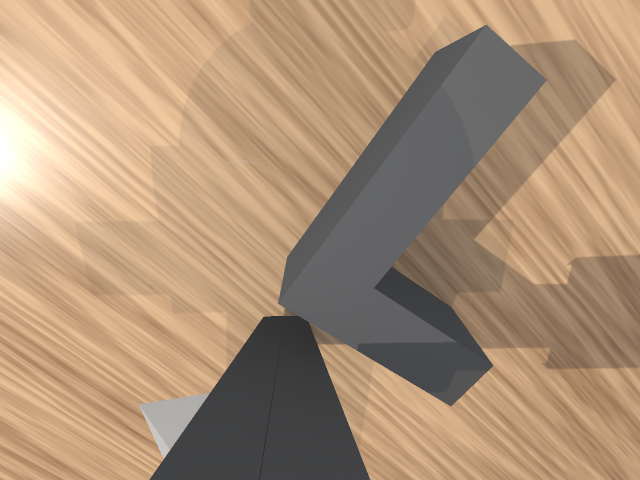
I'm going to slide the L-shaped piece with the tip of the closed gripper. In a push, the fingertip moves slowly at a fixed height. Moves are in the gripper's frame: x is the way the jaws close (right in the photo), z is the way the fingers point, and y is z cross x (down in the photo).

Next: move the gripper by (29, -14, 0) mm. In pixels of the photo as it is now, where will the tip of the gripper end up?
(374, 295)

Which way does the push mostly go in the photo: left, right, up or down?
right

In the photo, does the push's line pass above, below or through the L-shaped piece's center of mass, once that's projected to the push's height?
Below it

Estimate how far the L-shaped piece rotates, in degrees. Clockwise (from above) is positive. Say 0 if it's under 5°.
-22

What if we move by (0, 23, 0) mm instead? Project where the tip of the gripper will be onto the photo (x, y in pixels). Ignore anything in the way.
(288, 388)
